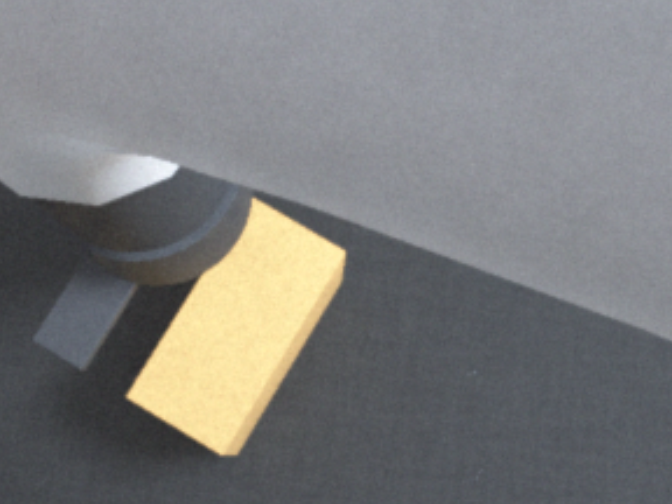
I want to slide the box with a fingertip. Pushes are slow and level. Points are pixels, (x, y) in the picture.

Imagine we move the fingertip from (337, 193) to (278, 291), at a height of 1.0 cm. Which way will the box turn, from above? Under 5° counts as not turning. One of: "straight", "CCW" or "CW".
straight
